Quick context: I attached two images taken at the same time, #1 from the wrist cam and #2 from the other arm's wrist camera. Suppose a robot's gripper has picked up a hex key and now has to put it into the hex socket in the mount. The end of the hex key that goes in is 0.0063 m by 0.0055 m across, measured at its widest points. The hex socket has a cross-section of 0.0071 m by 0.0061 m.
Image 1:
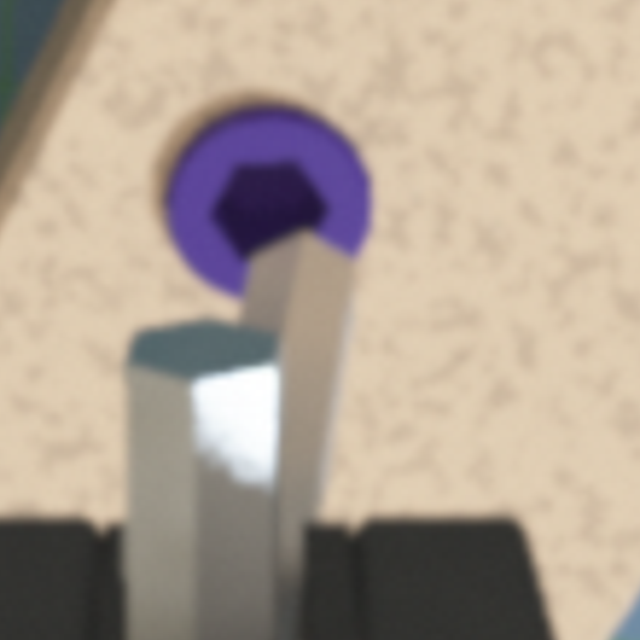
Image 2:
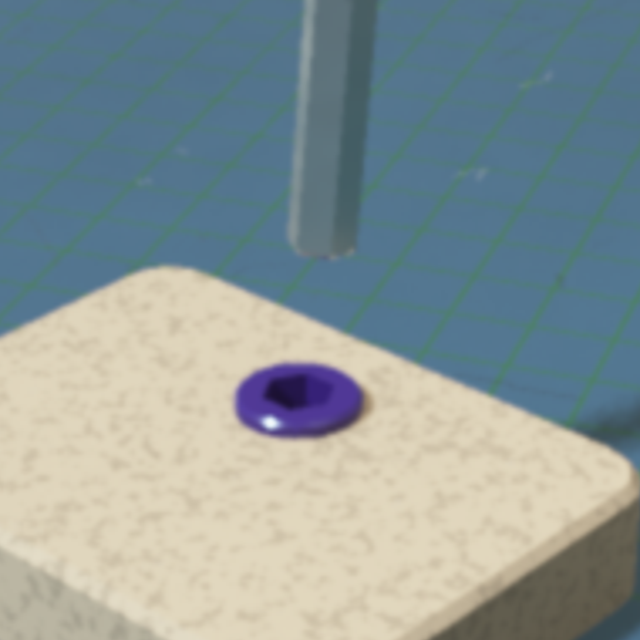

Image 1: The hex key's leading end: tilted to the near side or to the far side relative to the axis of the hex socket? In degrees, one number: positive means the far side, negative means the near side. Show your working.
Leading end at [304, 284]
30 mm back along its center line: [253, 534]
If it were straight, that would be at [326, 567]
The difference has a component of 36.0 px to the near side
At about 19.37 px/mm, that's 36.0 / 19.37 = 1.9 mm
Its tail end leans asin(1.9 / 30) = 4° that way, so its leading end points to the far side
Final answer: 4
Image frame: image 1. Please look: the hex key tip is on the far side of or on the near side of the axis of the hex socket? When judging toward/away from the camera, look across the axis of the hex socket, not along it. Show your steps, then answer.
Image 1: leading end at [304, 284], hex socket at [269, 212]
Image 2: leading end at [321, 247], hex socket at [298, 391]
Let g be the gap along the axis, d the offset away from image 1's camera, and s the offset to the right in image 1
s ≈ 1.7 mm
In image 1 it looks 3.9 mm out along the axis: 0.4 g + 0.92 d - 0.01 s = 3.9
In image 2 it looks 12.6 mm out along the axis: 0.87 g + 0.11 d - 0.49 s = 12.6
Solving: g = 15.8 mm, d = -2.6 mm
Final answer: near side
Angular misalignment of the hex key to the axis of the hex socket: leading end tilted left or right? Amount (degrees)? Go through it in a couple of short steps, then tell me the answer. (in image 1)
Leading end at [304, 284]
30 mm back along its center line: [253, 534]
If it were straight, that would be at [326, 567]
The difference has a component of 70.3 px left
At about 22.27 px/mm, that's 70.3 / 22.27 = 3.2 mm
Its tail end leans asin(3.2 / 30) = 6° that way, so its leading end points right
Final answer: right, 6°
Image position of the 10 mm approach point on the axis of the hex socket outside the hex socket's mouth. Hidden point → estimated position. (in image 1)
[273, 286]
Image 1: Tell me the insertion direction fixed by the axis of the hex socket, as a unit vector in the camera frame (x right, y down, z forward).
[-0.01, -0.53, 0.85]
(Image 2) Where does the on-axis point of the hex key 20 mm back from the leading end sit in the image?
[339, 25]
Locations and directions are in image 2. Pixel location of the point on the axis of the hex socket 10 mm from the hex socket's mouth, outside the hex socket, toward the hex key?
[297, 295]
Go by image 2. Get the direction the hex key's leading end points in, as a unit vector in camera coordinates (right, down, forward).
[-0.07, 0.88, 0.47]
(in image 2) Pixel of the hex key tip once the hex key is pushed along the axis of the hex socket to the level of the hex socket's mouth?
[322, 403]
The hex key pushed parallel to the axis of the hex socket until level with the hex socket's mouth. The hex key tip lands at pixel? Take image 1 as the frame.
[295, 167]
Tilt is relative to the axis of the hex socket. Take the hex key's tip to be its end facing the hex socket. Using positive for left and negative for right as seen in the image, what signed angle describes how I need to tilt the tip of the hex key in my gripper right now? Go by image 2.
-5°
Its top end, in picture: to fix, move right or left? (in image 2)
left
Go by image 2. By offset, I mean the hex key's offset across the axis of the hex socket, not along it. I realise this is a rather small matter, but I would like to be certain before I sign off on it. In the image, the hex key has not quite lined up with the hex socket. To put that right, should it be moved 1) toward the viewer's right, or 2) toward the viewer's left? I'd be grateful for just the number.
2
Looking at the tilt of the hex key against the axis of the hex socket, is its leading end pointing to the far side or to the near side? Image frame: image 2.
near side
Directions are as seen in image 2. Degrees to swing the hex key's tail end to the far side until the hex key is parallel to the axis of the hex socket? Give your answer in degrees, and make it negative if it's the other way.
-5
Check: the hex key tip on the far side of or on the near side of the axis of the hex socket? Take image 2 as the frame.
near side
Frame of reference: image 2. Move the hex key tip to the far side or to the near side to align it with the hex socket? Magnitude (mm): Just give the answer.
far side, 2.2 mm
